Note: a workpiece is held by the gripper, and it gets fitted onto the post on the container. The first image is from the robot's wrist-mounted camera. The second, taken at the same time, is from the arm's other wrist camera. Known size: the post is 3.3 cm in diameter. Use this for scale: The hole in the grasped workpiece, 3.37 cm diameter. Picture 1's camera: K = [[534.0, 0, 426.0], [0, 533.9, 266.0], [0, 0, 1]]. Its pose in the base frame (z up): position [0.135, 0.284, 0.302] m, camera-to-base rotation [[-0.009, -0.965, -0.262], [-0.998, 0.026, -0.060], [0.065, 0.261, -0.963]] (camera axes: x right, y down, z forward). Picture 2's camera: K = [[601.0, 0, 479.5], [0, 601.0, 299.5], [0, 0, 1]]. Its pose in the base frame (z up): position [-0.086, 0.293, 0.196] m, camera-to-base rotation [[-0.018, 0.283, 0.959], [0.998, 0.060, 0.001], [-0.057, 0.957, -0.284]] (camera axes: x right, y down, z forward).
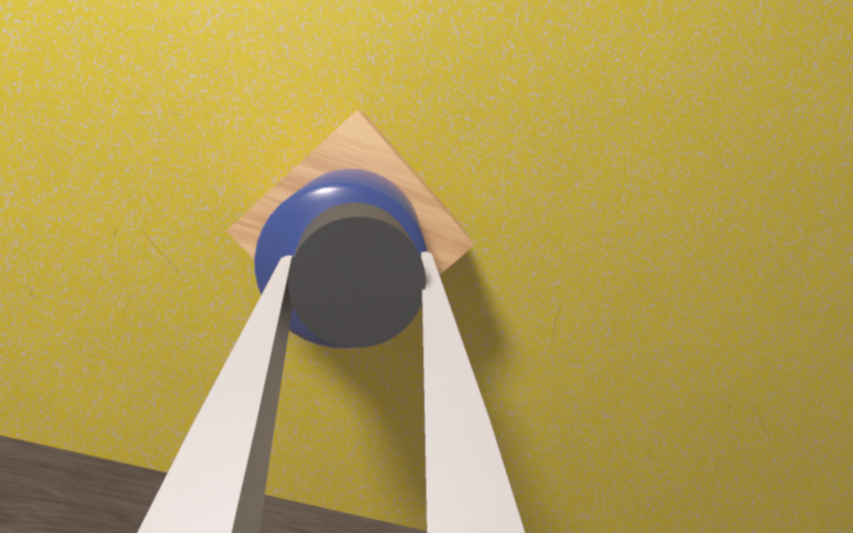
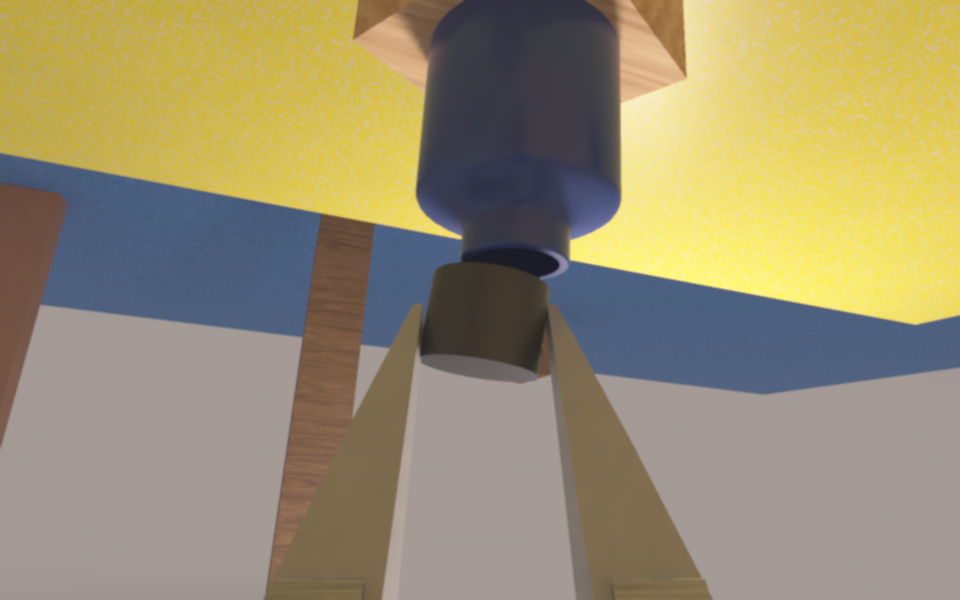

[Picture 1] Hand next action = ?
Swing the workpiece's tail end 5 degrees left and 2 degrees away from the camera, pivoting on its leading end. Move the workpiece 3.3 mm left and 10.6 mm away from the camera. Then guide it straight on.
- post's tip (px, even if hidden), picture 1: (337, 284)
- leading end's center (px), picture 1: (355, 259)
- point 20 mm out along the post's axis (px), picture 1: (330, 305)
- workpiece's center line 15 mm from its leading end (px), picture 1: (357, 272)
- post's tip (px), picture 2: (514, 264)
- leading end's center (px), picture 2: (491, 282)
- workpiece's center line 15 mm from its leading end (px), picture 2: (484, 329)
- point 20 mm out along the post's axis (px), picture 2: (511, 329)
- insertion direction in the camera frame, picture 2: [0.06, -0.96, 0.28]
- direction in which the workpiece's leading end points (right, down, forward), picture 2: [0.15, -0.95, 0.27]
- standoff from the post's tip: 3.3 mm
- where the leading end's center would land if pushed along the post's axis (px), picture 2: (491, 273)
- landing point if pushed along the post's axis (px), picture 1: (356, 257)
